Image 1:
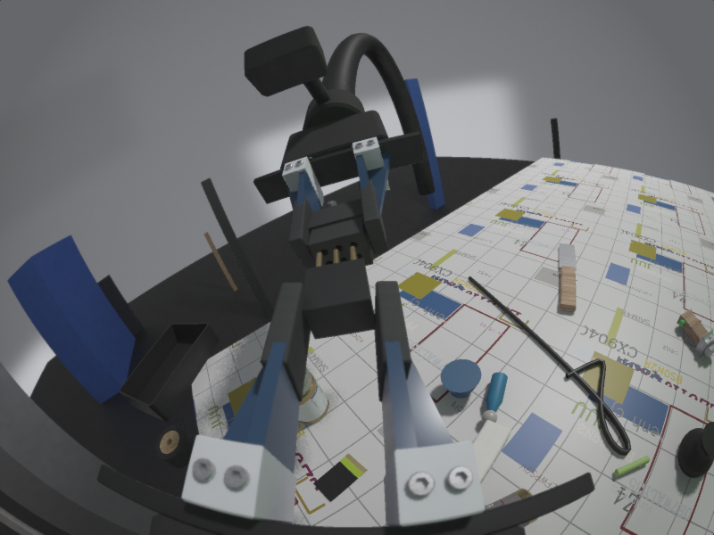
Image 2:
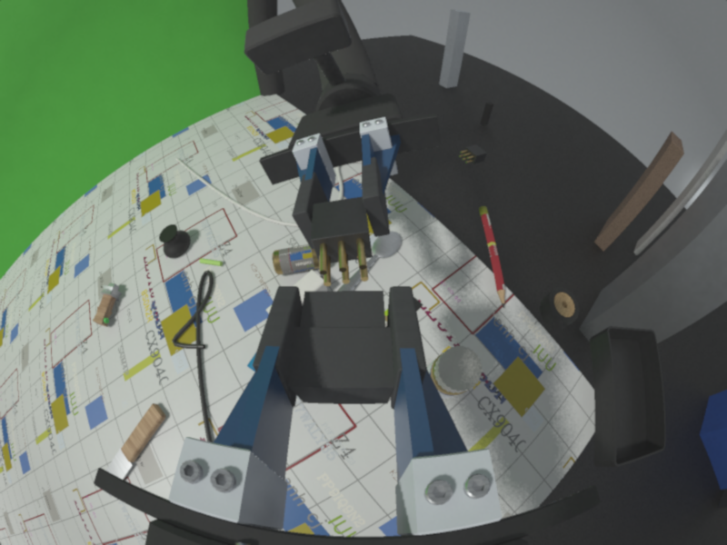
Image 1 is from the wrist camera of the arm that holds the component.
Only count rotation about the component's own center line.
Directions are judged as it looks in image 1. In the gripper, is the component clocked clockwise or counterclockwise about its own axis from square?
Counterclockwise
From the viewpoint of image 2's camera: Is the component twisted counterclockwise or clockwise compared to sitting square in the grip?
Clockwise
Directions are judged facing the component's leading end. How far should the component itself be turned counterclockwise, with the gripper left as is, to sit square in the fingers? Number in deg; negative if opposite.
8
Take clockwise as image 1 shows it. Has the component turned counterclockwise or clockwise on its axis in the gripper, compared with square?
Counterclockwise
